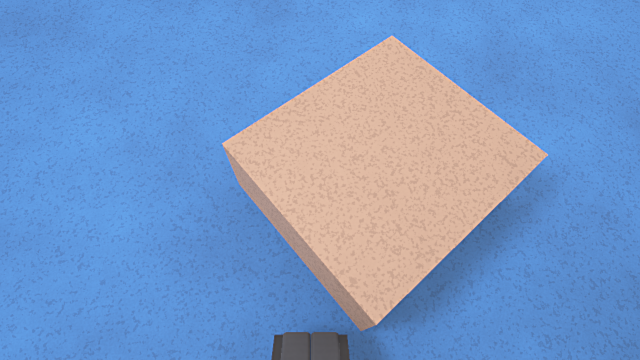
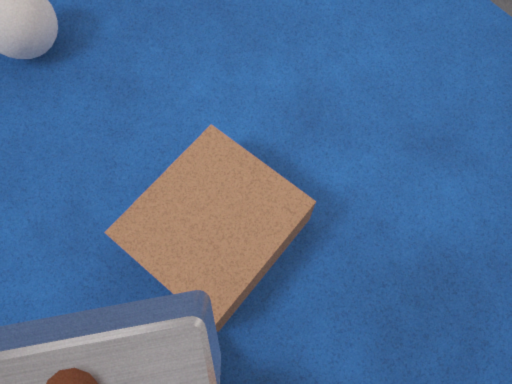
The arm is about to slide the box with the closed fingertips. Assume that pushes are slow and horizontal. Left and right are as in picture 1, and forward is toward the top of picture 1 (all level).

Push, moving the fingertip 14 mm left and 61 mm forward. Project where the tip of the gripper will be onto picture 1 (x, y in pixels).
[282, 201]

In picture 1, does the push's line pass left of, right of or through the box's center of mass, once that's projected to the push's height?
Left of it

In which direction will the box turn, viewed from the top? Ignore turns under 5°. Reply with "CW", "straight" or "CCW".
CW

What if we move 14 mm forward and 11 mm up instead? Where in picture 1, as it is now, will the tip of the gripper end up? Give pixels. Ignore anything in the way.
[311, 303]

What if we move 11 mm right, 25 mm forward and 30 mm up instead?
[342, 262]
